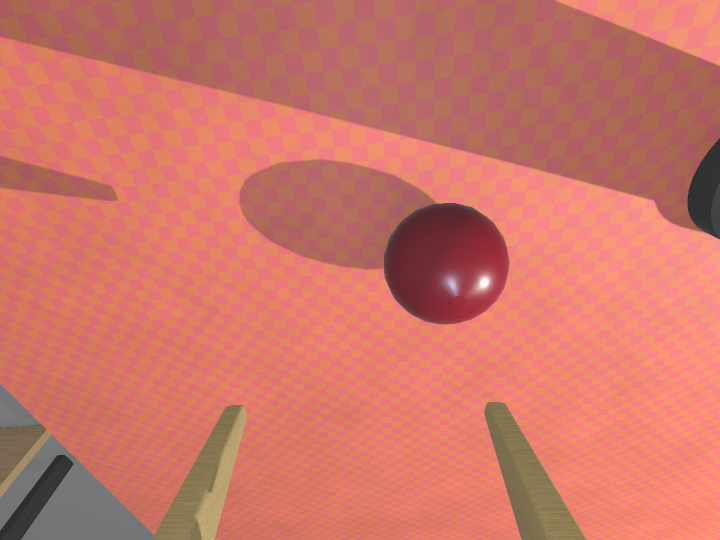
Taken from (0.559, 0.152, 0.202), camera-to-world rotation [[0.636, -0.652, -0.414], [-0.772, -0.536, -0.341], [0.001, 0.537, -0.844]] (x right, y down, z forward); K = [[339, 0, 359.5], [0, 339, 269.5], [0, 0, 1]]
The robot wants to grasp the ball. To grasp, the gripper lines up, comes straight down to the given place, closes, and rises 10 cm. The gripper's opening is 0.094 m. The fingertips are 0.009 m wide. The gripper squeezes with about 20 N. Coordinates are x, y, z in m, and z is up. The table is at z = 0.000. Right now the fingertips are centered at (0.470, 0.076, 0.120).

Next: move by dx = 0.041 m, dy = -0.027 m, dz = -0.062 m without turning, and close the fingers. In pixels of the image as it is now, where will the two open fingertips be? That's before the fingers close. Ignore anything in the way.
(364, 287) and (544, 285)

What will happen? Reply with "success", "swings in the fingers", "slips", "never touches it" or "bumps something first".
slips

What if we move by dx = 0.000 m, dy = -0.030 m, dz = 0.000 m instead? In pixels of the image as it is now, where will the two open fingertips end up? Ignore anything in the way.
(307, 438) and (530, 435)

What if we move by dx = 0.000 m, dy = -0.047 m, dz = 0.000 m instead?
(339, 452) and (554, 450)

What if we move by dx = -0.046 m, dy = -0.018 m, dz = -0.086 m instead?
(271, 341) and (409, 340)

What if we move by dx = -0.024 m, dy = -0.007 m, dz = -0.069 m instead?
(267, 333) and (424, 331)
